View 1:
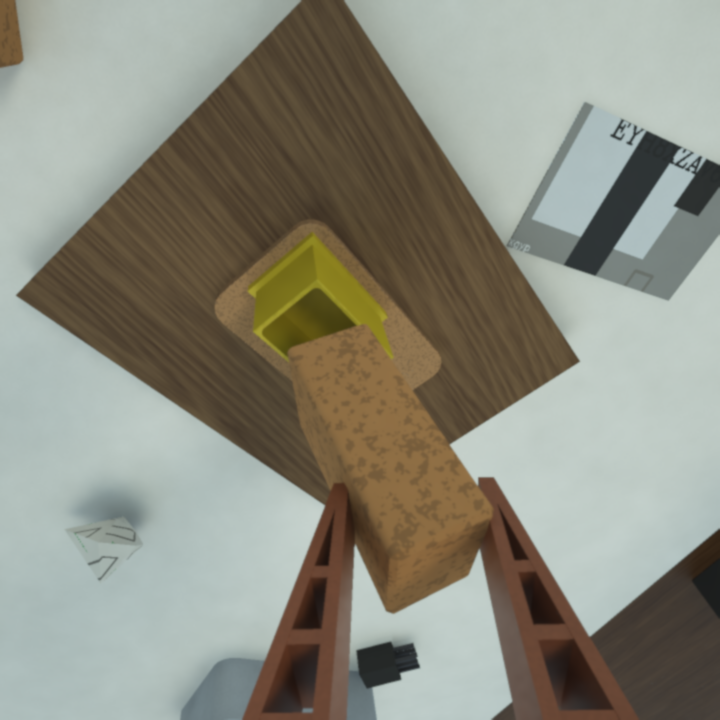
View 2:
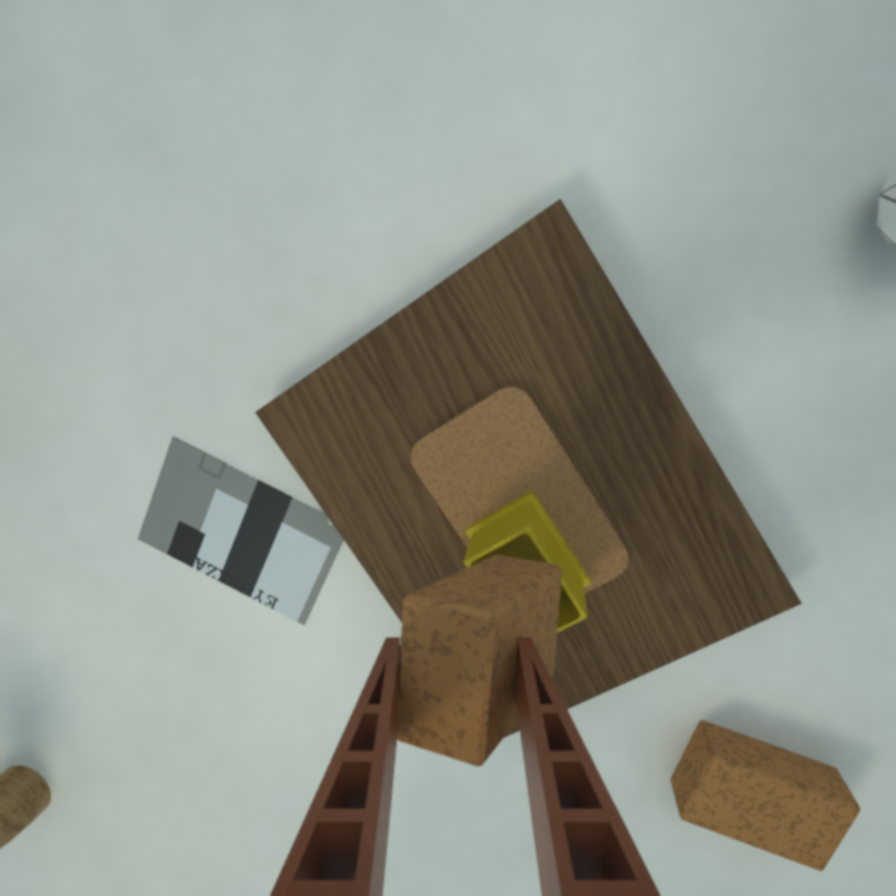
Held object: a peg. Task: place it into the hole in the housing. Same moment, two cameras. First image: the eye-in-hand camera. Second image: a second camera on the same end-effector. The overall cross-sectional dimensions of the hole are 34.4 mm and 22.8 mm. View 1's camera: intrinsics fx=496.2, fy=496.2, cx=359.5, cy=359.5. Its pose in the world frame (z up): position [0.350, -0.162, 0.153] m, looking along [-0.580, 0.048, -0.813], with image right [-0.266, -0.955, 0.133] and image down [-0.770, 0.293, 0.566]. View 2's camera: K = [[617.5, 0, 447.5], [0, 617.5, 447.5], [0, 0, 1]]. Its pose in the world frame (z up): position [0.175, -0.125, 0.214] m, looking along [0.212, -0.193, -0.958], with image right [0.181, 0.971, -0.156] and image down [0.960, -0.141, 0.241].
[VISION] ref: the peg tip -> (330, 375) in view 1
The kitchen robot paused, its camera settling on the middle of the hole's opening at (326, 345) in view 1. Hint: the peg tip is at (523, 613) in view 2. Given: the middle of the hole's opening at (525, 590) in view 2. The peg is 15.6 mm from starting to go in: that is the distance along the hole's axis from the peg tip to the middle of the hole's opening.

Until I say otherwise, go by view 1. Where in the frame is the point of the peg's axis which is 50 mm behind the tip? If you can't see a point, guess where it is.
(418, 533)
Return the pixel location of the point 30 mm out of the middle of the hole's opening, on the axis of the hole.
(335, 409)
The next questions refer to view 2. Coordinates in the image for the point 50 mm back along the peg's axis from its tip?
(456, 667)
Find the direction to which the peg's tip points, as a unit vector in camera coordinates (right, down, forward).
[0.42, -0.01, 0.91]
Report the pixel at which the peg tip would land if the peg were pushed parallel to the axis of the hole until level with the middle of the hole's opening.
(524, 590)
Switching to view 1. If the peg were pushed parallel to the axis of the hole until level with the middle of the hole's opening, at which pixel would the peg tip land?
(326, 345)
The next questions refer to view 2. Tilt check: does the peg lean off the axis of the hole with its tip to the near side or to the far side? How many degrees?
Far side, 12.3 deg
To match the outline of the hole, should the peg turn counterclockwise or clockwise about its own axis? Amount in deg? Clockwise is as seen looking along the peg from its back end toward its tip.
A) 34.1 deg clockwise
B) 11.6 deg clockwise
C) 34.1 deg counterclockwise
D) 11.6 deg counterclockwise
C
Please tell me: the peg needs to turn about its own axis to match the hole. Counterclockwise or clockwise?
Counterclockwise
